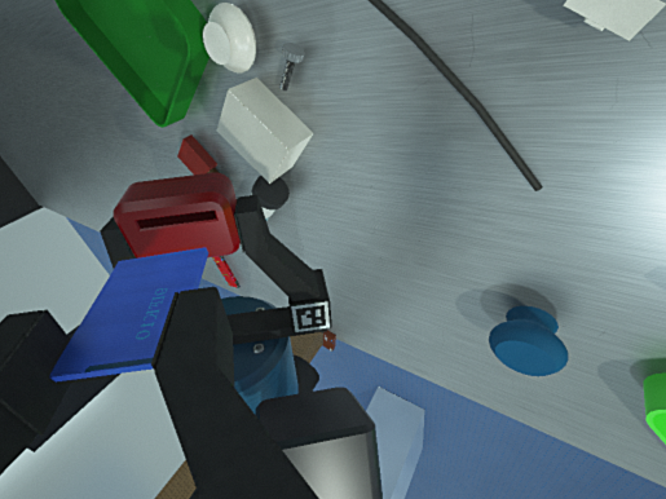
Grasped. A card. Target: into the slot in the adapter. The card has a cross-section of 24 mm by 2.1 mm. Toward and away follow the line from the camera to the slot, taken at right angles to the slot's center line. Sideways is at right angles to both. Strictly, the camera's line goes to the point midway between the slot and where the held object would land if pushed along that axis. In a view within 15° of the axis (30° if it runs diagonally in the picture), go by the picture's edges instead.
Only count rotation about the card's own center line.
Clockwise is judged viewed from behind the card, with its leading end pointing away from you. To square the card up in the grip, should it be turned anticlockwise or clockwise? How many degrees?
Clockwise, 5 degrees
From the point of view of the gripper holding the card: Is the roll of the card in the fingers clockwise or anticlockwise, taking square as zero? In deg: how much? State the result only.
Anticlockwise, 5 degrees
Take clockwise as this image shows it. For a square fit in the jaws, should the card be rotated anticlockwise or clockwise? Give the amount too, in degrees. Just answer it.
Clockwise, 5 degrees
